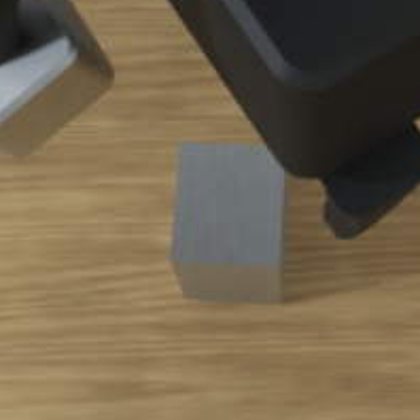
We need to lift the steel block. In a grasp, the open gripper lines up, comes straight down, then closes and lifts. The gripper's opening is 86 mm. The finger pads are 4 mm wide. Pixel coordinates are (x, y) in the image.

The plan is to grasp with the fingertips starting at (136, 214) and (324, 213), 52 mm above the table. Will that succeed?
Yes
